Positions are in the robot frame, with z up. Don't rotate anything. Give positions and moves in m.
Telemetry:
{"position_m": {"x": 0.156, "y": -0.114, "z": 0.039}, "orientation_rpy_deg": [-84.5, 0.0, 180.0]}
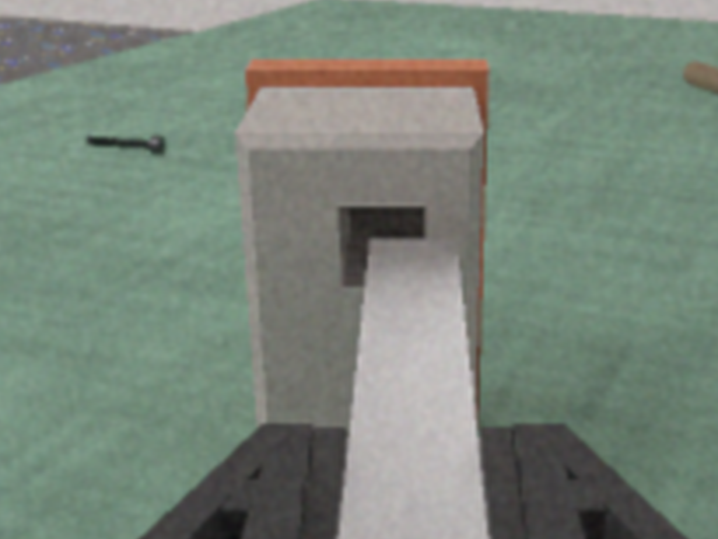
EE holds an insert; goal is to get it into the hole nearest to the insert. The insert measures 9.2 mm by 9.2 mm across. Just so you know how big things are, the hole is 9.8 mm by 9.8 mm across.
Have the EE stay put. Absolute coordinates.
{"x": 0.156, "y": -0.114, "z": 0.039}
